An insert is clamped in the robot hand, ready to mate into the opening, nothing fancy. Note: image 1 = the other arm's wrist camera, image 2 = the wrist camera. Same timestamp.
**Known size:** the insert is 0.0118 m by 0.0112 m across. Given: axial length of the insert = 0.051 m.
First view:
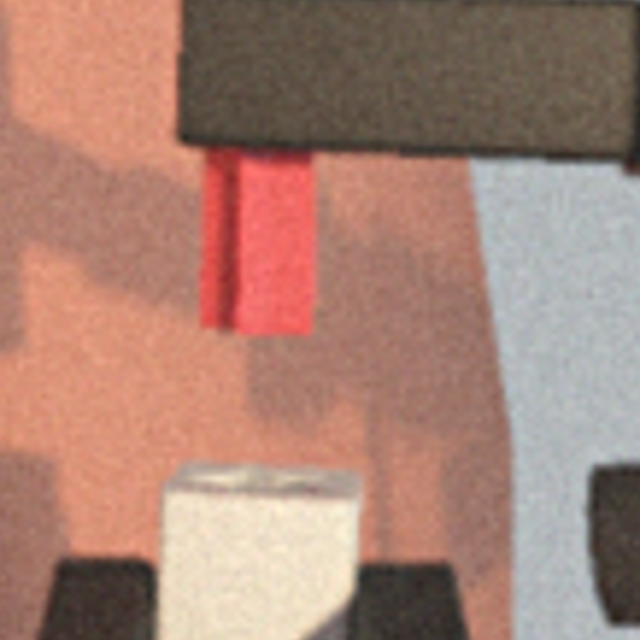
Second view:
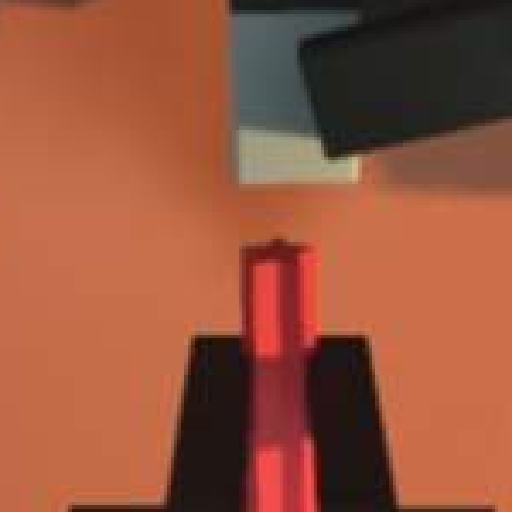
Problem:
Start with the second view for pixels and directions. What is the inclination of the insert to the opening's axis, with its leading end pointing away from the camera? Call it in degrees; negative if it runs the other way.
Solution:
-1
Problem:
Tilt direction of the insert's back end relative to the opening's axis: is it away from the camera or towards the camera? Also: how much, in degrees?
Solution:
Away, 1 deg
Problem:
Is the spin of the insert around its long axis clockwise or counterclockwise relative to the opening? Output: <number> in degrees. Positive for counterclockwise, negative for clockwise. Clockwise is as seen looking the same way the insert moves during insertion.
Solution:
2
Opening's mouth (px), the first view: (263, 480)
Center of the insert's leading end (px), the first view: (261, 330)
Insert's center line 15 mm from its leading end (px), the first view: (264, 181)
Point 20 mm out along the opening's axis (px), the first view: (270, 280)
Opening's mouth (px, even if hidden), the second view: (292, 161)
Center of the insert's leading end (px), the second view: (277, 250)
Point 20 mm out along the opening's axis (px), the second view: (293, 284)
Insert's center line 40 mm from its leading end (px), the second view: (281, 474)
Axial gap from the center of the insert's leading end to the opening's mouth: 14.7 mm
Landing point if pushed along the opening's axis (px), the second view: (276, 159)
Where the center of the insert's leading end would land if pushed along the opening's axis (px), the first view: (256, 476)
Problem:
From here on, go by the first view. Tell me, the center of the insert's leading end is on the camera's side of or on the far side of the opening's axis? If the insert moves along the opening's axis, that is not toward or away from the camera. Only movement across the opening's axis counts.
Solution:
Far side
